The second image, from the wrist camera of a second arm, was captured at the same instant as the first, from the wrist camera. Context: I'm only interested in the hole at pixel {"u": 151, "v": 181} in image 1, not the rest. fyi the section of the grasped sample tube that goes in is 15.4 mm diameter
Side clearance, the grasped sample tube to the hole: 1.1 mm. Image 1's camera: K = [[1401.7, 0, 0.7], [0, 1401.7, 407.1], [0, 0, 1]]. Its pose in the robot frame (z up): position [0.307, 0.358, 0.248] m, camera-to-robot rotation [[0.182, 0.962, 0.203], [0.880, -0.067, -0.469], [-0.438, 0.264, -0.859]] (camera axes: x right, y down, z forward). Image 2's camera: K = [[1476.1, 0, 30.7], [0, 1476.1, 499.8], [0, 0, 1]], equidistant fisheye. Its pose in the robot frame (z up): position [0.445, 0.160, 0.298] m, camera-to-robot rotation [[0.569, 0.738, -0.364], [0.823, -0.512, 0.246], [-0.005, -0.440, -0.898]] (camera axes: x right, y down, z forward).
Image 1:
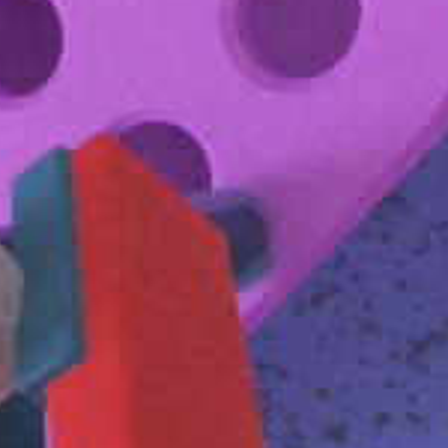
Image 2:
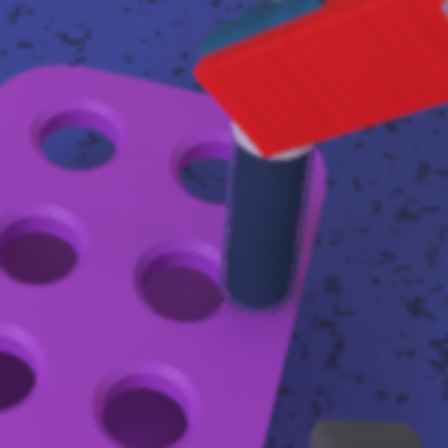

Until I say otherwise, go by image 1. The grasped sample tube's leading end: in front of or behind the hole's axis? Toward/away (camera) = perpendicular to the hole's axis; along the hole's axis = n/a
in front
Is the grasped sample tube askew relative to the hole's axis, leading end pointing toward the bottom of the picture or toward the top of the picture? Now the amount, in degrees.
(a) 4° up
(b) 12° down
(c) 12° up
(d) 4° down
d
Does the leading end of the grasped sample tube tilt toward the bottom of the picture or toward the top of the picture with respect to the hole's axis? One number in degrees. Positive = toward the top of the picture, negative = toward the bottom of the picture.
-4
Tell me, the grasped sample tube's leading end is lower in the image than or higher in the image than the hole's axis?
lower
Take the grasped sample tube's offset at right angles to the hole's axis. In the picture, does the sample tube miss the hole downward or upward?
It misses downward in the picture.
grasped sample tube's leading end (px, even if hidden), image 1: (228, 240)
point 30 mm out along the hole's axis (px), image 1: (71, 210)
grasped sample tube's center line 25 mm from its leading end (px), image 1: (169, 257)
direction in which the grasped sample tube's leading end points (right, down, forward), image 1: [0.45, -0.19, 0.87]
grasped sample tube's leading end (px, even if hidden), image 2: (256, 288)
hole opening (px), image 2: (184, 280)
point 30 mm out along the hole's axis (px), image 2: (197, 189)
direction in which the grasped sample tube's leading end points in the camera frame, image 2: [0.05, 0.49, 0.87]
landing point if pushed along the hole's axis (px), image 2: (255, 289)
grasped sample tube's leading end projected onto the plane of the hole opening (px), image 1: (229, 239)
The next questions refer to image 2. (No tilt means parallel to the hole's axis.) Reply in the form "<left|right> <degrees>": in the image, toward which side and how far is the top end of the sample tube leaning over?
left 3
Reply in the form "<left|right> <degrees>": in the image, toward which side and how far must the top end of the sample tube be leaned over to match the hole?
right 3
